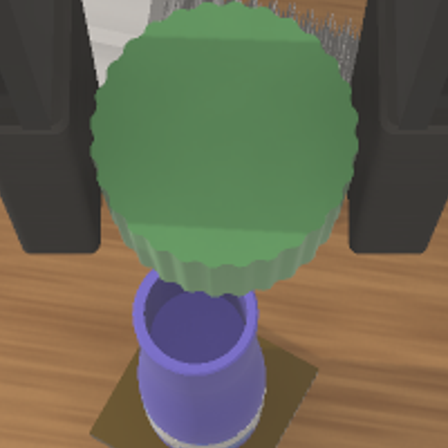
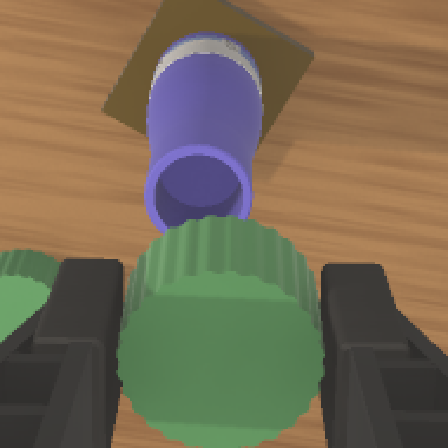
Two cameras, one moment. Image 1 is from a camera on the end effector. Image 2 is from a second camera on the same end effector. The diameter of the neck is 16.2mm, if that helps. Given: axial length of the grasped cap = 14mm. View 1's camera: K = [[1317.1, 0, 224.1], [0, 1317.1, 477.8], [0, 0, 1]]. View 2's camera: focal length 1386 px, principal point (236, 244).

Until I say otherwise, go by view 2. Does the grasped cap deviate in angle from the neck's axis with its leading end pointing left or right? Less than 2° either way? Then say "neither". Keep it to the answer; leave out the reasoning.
neither

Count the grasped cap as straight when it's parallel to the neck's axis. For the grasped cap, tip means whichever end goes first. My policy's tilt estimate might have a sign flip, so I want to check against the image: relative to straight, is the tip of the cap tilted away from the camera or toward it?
The tip is tilted toward the camera.

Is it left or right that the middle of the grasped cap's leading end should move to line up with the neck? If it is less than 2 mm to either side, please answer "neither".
Left
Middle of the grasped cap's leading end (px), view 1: (225, 178)
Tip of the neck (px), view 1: (195, 313)
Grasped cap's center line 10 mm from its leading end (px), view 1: (224, 148)
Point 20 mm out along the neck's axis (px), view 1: (191, 270)
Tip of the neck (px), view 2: (198, 197)
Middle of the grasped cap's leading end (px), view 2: (222, 302)
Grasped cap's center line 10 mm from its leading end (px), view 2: (221, 344)
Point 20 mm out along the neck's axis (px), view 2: (194, 246)
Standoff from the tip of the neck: 44 mm
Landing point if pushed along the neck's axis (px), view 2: (224, 182)
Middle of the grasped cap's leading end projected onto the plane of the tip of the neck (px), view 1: (225, 294)
